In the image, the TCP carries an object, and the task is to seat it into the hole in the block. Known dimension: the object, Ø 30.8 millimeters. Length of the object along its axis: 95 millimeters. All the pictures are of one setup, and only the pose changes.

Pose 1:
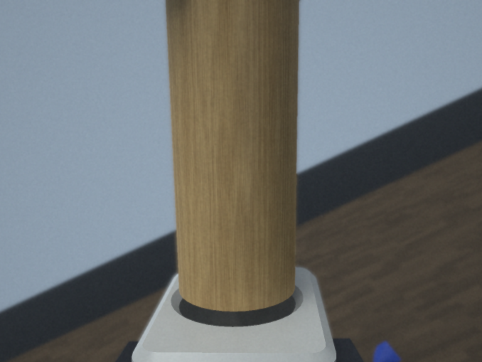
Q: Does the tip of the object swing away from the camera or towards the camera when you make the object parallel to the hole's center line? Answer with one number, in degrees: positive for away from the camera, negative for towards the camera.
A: 0.0
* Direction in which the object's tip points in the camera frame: [0.00, 0.97, 0.24]

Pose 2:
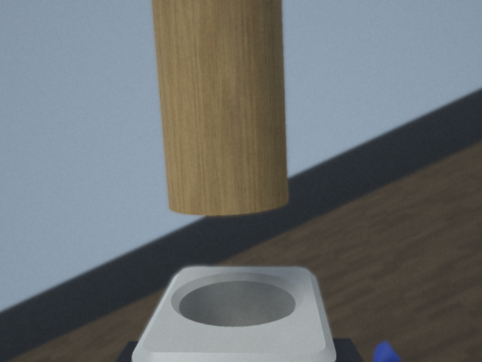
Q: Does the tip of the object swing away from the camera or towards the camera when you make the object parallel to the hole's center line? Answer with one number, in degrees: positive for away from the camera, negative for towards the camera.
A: +2.2
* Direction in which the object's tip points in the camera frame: [0.04, 0.98, 0.20]

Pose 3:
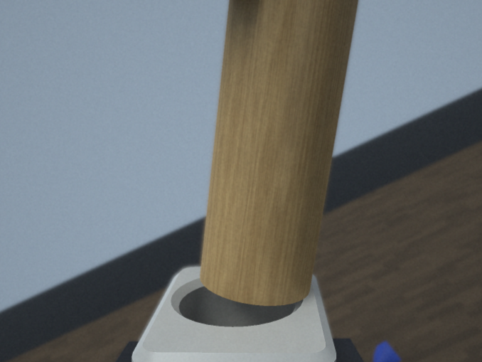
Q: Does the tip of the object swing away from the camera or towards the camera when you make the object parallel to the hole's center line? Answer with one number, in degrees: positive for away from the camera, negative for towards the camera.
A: -0.7
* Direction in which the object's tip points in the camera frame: [-0.13, 0.96, 0.24]

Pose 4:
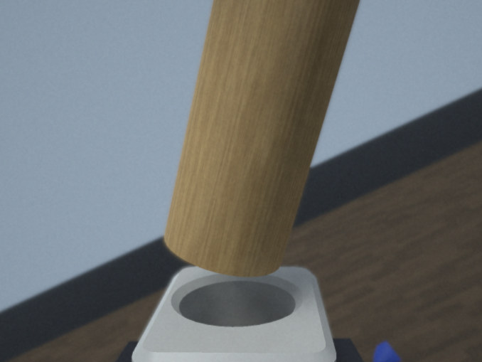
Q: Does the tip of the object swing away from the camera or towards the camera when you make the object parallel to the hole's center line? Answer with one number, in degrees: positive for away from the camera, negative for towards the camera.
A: -5.8
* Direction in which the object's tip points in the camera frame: [-0.25, 0.92, 0.31]

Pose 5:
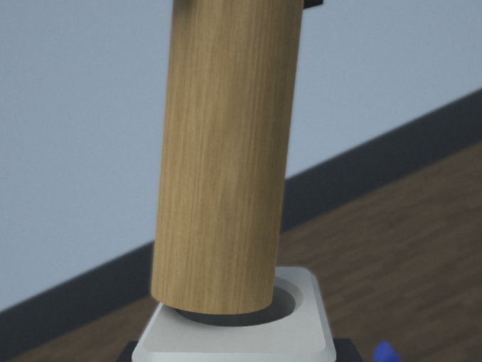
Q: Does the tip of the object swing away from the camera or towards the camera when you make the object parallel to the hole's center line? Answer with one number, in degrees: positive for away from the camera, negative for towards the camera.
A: +6.5
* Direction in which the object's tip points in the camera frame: [-0.10, 0.99, 0.12]

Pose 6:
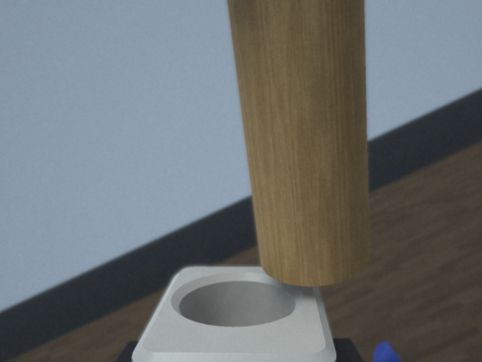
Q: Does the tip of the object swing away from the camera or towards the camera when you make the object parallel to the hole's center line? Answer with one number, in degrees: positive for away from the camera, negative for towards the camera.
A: -10.2
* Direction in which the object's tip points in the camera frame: [0.11, 0.91, 0.40]

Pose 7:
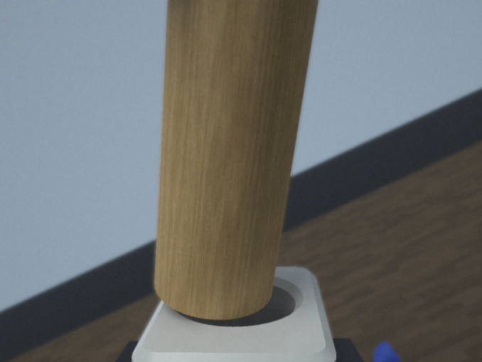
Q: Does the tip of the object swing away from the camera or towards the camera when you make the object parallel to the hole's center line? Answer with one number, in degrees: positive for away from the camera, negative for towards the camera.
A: -9.6
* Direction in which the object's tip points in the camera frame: [-0.13, 0.92, 0.38]

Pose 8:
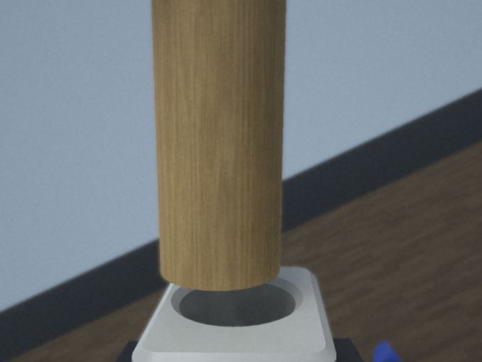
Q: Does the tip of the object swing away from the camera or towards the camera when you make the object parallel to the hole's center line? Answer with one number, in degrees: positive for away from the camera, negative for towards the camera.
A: +0.8
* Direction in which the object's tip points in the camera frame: [-0.01, 0.98, 0.22]
